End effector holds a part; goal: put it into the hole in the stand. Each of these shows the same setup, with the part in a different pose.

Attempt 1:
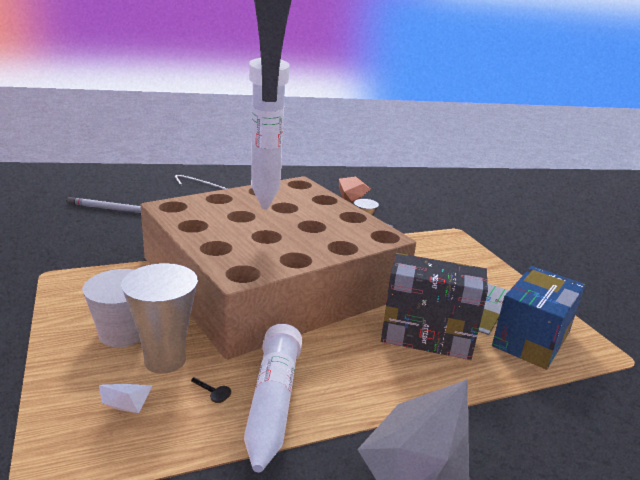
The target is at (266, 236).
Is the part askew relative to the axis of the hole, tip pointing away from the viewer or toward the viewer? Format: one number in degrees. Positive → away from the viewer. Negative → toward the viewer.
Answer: 9

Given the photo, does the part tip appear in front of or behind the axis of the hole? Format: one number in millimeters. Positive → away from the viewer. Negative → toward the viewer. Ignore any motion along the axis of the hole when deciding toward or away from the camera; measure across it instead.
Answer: -0.1

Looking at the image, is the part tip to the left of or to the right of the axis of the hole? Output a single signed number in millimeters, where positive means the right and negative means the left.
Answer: -2.1

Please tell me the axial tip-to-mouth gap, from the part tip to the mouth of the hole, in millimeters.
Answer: 29.1

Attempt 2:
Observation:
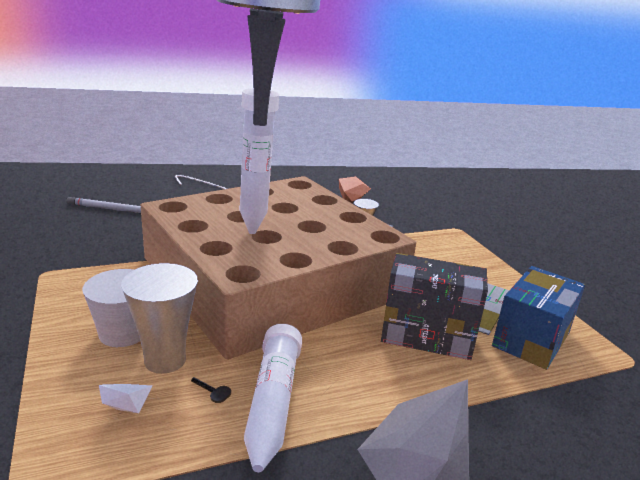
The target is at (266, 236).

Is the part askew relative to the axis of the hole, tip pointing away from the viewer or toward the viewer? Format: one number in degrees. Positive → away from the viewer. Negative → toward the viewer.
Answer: 0

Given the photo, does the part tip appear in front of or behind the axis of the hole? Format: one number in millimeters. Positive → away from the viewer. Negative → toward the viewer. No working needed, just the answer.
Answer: 7.1

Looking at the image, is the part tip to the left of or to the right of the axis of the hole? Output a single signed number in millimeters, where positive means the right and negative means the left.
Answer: -13.2

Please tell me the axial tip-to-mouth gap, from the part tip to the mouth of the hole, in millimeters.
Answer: 0.4

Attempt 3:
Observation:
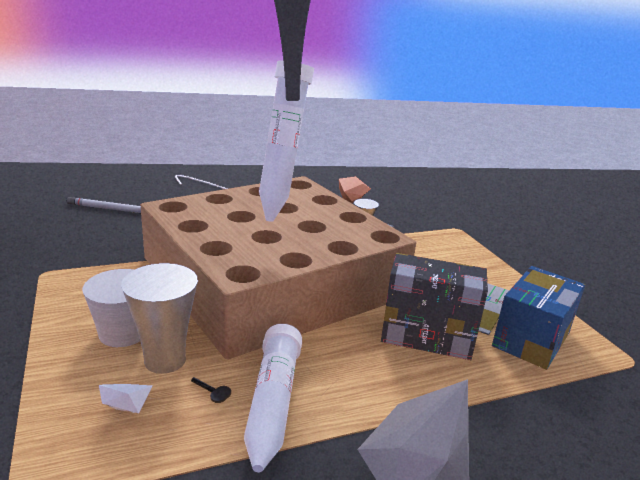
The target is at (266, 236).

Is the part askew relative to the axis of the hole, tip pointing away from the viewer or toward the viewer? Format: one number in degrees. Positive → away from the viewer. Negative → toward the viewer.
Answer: -17

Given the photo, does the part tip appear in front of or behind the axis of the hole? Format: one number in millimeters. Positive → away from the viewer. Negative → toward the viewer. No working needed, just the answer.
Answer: -30.9

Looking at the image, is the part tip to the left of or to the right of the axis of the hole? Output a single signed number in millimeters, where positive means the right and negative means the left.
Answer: 2.1

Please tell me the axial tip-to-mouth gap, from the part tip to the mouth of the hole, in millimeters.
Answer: 30.3

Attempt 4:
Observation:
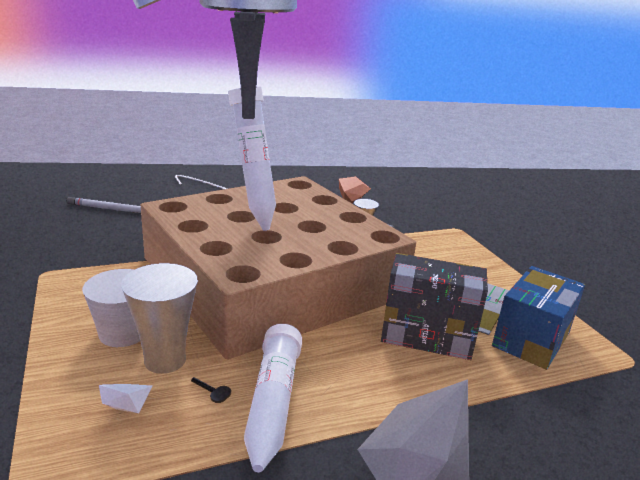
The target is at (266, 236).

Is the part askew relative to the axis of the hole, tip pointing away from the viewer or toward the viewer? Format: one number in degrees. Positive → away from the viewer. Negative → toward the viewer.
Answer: -18

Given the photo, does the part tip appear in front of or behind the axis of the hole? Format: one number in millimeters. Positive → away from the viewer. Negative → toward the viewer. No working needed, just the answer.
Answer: 12.2

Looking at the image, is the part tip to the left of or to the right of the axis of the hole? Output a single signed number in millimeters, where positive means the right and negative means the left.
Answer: -0.5

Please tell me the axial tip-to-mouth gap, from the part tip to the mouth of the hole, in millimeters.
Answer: 1.2
